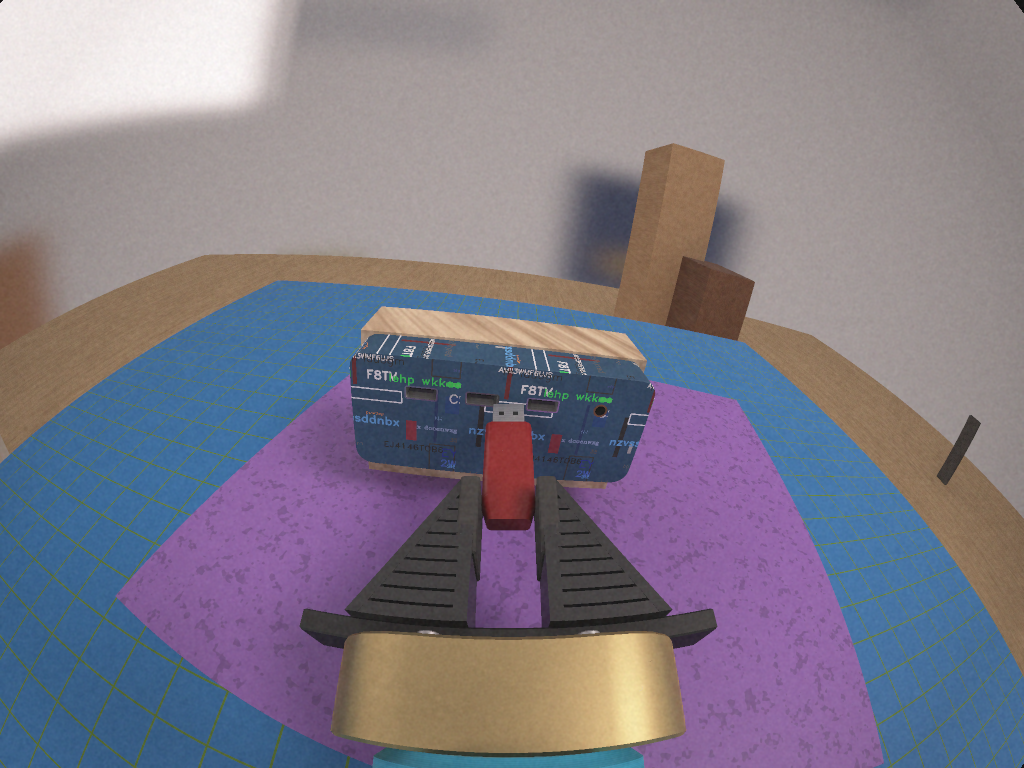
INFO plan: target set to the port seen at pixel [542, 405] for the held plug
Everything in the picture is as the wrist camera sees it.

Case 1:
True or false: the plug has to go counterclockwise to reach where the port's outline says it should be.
False.
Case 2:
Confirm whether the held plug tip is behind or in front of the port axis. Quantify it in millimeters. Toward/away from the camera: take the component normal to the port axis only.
in front, 3.5 mm
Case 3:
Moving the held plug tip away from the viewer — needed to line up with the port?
yes
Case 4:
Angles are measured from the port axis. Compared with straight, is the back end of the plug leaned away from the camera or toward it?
Away from the camera
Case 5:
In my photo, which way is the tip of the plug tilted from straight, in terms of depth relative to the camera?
Toward the camera
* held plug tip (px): (508, 407)
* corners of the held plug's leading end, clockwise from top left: (493, 403), (523, 403), (523, 412), (493, 412)
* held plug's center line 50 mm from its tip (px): (508, 515)
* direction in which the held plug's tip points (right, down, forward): [0.00, -0.63, 0.78]
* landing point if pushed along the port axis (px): (508, 402)
